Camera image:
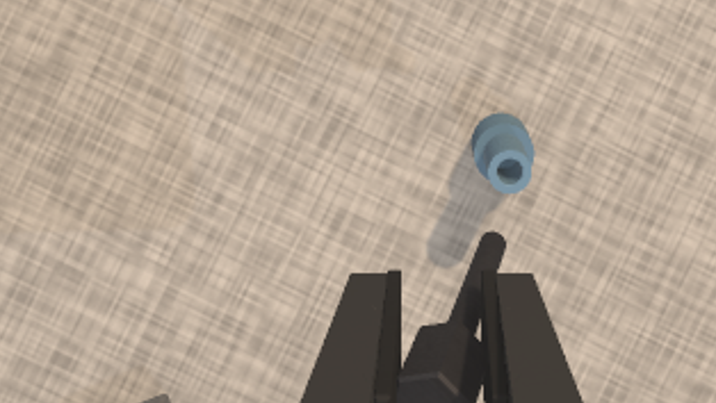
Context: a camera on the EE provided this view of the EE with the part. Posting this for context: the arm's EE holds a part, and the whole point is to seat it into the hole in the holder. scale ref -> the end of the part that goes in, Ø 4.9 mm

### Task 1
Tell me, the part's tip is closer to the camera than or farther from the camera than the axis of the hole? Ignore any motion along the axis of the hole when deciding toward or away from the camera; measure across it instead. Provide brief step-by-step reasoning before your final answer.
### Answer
Tip at (493, 243), hole at (510, 172)
Gap along the axis ≈ 26.0 mm
Pushed straight in, it lands at (481, 195)
Its miss has a component of 14.2 px farther from the camera
Scale that way ≈ 4.89 px/mm
Offset = 14.2 / 4.89 = 2.9 mm
Answer: Farther

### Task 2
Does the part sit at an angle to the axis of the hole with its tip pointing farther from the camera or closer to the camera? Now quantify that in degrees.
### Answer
Closer, 5°

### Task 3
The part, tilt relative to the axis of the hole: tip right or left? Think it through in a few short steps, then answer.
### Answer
Tip at (493, 243)
30 mm back along its center line: (455, 344)
If it were straight, that would be at (510, 317)
The difference has a component of 60.5 px left
At about 6.42 px/mm, that's 60.5 / 6.42 = 9.4 mm
Its rear end leans asin(9.4 / 30) = 18° that way, so its tip points right
Answer: Right
